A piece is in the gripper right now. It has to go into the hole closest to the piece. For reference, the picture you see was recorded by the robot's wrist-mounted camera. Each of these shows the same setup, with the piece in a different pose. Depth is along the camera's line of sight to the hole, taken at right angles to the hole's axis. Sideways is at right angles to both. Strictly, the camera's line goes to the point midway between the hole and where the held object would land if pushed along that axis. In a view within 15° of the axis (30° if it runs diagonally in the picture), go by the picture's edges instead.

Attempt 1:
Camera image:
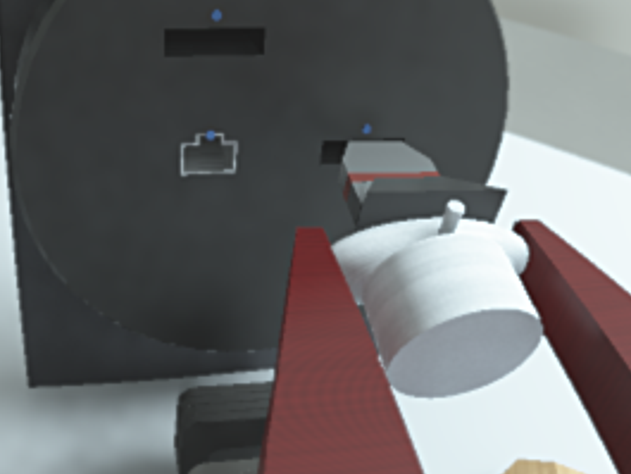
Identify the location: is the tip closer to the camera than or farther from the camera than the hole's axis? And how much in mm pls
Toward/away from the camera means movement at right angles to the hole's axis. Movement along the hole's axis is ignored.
closer, 3 mm
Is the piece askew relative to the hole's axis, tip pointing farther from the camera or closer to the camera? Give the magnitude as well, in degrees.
closer, 4°
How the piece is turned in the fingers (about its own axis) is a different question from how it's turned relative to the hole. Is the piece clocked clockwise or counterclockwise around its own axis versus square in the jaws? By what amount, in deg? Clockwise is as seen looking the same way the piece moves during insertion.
0°
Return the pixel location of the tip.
(373, 147)

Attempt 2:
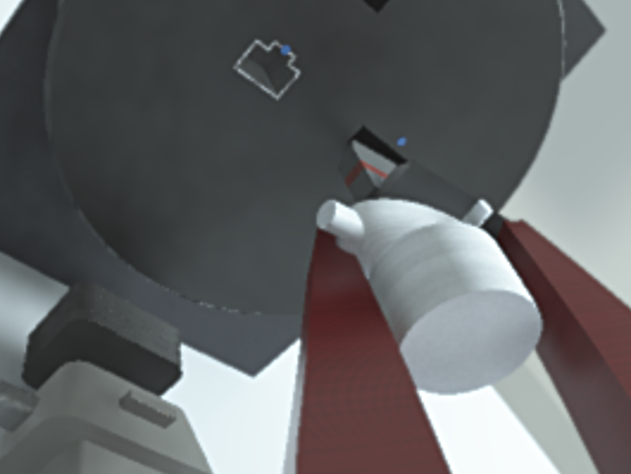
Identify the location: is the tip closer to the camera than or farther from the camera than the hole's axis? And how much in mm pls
closer, 3 mm
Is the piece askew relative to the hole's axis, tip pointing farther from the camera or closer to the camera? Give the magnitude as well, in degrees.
closer, 1°
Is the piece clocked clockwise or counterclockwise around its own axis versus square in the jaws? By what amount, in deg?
clockwise, 29°
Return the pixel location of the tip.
(368, 157)

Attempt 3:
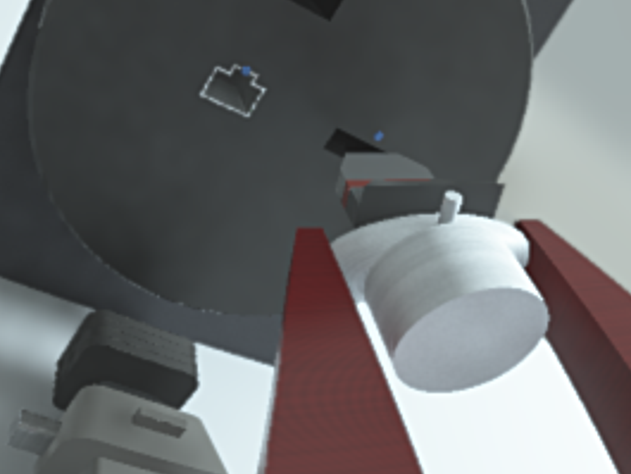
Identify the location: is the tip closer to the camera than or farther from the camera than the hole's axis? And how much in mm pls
closer, 2 mm
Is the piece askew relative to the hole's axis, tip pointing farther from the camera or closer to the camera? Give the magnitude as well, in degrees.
0°
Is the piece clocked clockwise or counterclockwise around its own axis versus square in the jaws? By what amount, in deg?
0°
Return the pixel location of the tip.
(370, 159)

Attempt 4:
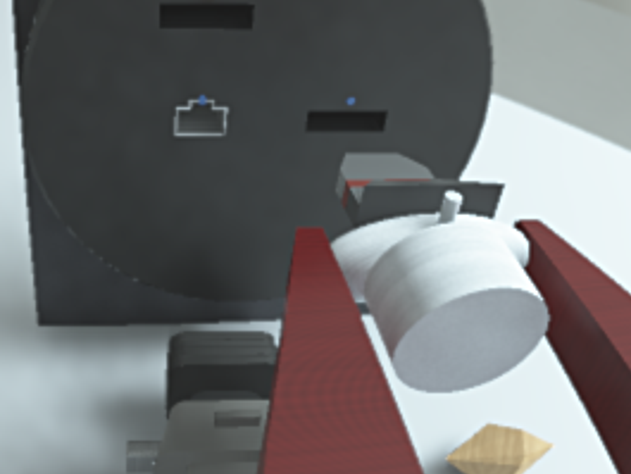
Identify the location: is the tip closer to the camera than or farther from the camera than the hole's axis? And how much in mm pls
0 mm
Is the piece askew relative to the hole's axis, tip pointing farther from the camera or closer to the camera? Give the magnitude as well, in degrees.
0°
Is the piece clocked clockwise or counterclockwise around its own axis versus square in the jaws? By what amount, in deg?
0°
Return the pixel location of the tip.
(370, 159)

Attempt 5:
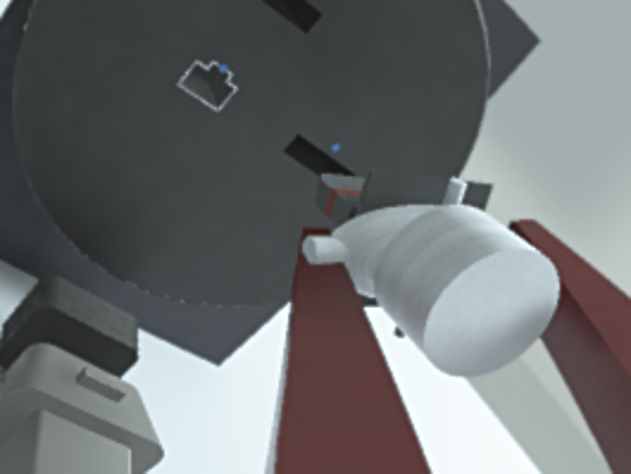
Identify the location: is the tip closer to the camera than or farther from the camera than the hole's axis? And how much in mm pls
closer, 5 mm
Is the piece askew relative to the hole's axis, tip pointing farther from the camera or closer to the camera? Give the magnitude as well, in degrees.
farther, 4°
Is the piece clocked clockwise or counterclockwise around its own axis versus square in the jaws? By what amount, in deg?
clockwise, 10°
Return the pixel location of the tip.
(342, 182)

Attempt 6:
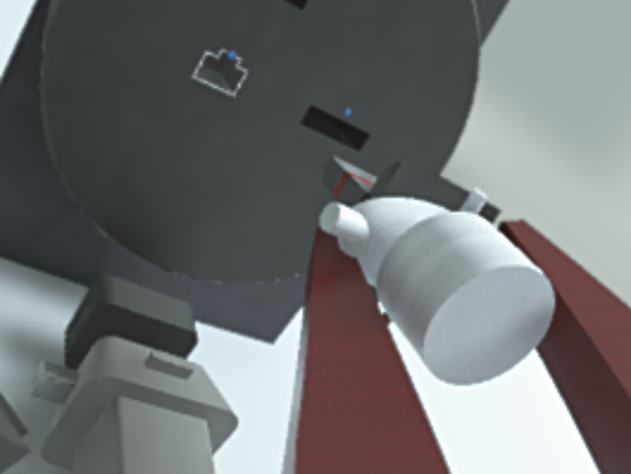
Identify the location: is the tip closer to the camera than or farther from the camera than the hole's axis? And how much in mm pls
closer, 10 mm
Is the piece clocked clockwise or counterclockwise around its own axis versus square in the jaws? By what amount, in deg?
clockwise, 27°
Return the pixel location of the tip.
(348, 171)
